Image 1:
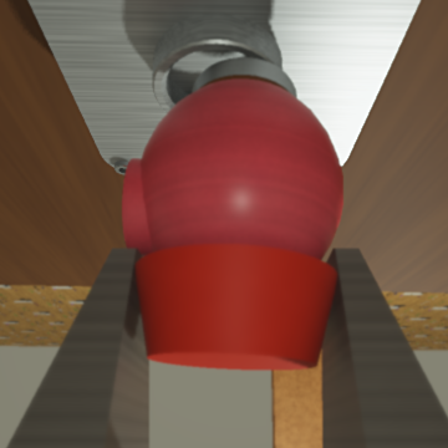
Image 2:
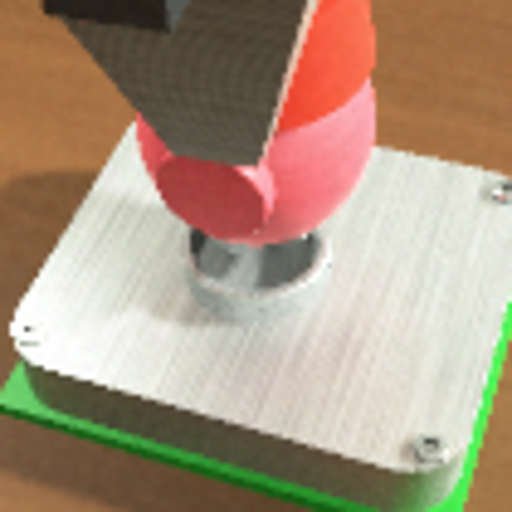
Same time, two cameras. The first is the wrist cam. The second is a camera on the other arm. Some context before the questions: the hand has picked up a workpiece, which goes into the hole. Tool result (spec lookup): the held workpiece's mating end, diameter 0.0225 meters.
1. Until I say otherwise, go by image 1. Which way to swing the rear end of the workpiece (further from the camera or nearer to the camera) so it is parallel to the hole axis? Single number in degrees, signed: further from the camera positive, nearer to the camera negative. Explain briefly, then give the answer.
If it were straight, the workpiece would be seen about 51° from end-on
It's seen about 53° from end-on
Its rear end leans 53 - 51 = 2° further from the camera, so its leading end points nearer to the camera
=> -2

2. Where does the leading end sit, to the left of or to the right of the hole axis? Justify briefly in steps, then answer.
Leading end at (244, 93), hole at (218, 93)
Gap along the axis ≈ 1.3 mm
Pushed straight in, it lands at (244, 88)
Its miss has a component of 26.6 px to the right
Scale that way ≈ 4.59 px/mm
Offset = 26.6 / 4.59 = 5.8 mm
=> Right

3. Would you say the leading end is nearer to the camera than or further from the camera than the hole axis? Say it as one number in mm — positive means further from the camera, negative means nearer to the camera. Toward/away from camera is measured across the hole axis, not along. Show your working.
Image 1: leading end at (244, 93), hole at (218, 93)
Image 2: leading end at (257, 212), hole at (255, 240)
Let g be the gap along the axis, d the offset away from image 1's camera, and s the offset to the right in image 1
s ≈ 5.8 mm
In image 1 it looks 0.0 mm out along the axis: 0.78 g + 0.63 d - 0.02 s = 0.0
In image 2 it looks 0.7 mm across the axis (right is positive): 0.93 d + 0.36 s = 0.7
Solving: g = 1.4 mm, d = -1.5 mm
=> -1.5

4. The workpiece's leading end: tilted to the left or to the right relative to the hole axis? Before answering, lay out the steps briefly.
Leading end at (244, 93)
50 mm back along its center line: (234, 322)
If it were straight, that would be at (245, 321)
The difference has a component of 11.7 px to the left
At about 5.28 px/mm, that's 11.7 / 5.28 = 2.2 mm
Its rear end leans asin(2.2 / 50) = 3° that way, so its leading end points to the right
=> Right
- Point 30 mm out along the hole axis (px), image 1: (216, 219)
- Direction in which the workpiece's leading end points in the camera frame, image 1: [0.04, -0.97, 0.23]
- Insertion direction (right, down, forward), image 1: [0.00, -0.97, 0.26]
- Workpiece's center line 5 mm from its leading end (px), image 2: (257, 195)
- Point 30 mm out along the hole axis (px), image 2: (249, 121)
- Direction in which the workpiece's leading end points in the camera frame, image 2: [0.05, 0.58, 0.81]
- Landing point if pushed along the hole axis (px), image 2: (257, 217)
